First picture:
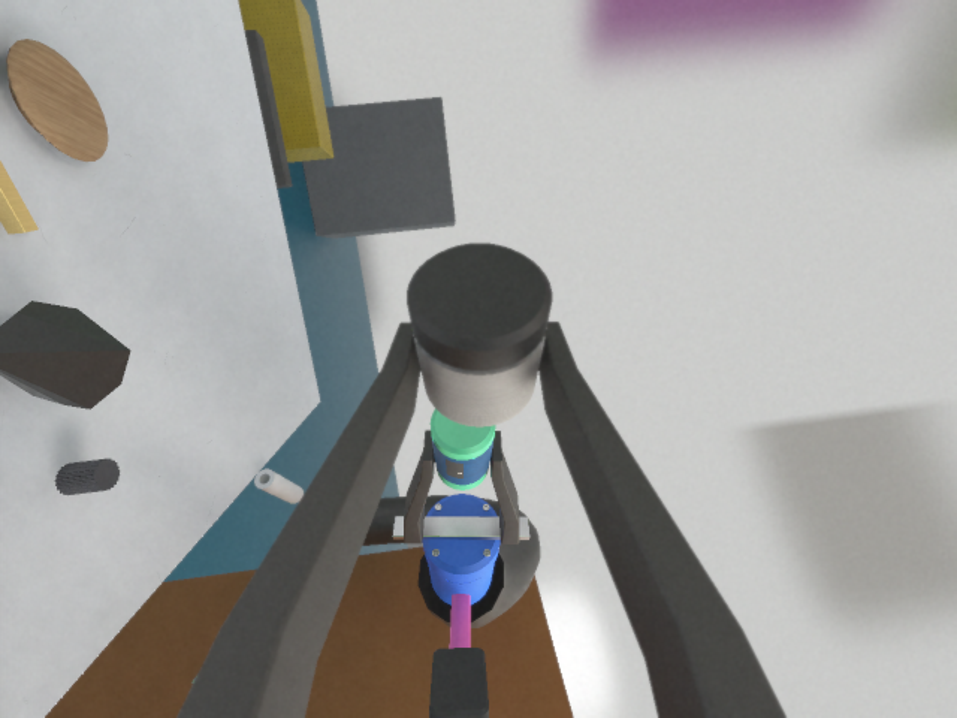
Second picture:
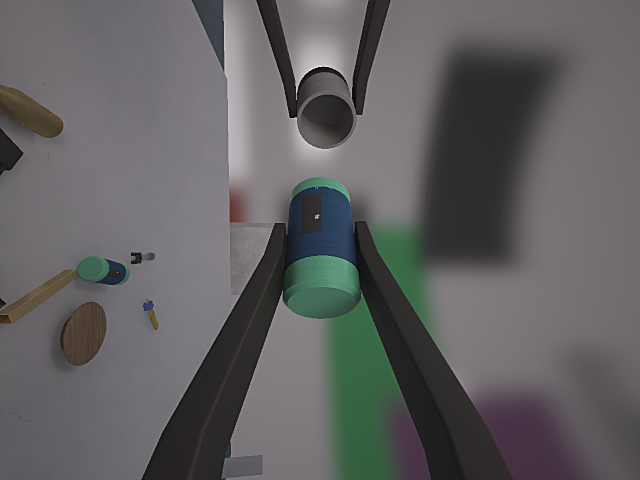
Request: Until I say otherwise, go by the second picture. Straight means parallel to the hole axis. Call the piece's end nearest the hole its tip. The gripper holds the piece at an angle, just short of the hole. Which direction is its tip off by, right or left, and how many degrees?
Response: Right, 2.4 degrees
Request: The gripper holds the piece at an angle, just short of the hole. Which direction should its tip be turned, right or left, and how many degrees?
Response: Left, 2.4 degrees
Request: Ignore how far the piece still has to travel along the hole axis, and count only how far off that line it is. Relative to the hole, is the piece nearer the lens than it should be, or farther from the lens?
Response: Farther
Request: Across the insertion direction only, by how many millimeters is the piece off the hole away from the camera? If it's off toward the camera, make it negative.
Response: +10.7 mm
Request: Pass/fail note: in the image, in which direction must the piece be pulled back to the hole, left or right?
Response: Right
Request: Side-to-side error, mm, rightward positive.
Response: -8.3 mm
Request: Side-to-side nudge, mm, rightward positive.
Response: 8.3 mm
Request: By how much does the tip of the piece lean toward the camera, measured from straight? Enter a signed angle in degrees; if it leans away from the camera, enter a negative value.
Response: 1.5°
